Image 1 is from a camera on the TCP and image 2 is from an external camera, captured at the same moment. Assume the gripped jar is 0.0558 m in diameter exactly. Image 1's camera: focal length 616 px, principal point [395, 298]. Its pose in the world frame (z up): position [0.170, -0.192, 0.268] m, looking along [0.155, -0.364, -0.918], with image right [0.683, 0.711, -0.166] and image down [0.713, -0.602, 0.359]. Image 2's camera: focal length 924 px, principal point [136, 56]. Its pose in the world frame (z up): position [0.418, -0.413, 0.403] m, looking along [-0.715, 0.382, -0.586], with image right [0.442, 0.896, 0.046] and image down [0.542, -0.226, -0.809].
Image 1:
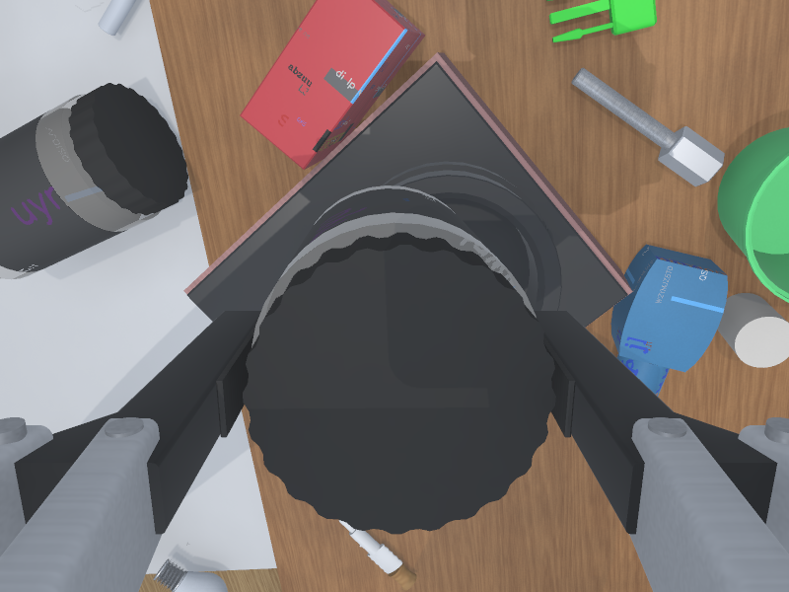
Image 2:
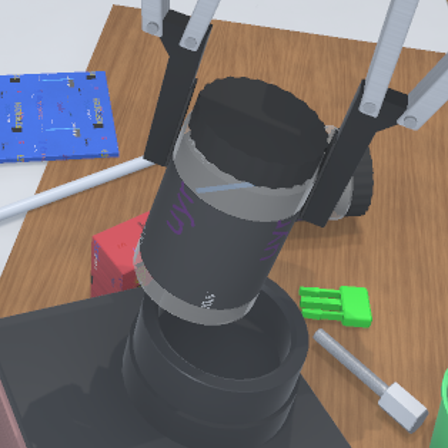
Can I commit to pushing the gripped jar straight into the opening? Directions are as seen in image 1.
No. Tilt the gripped jar's rear end 5.2° left, pivoting on its leading end. Move the gripped jar 18.6 mm right and 6.9 mm down in the image. Then slide it straight in.
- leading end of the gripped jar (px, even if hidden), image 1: [389, 276]
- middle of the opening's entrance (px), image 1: [448, 289]
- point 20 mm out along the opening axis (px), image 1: [449, 306]
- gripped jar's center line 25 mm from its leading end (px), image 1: [391, 297]
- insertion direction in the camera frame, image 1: [0.06, -0.27, 0.96]
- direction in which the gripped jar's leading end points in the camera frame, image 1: [-0.03, -0.27, 0.96]
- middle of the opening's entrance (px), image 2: [225, 319]
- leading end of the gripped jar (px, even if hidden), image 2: [194, 276]
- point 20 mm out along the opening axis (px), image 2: [236, 287]
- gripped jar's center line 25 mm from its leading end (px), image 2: [211, 236]
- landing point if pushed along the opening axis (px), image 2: [188, 294]
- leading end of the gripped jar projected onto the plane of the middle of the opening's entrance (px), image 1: [391, 267]
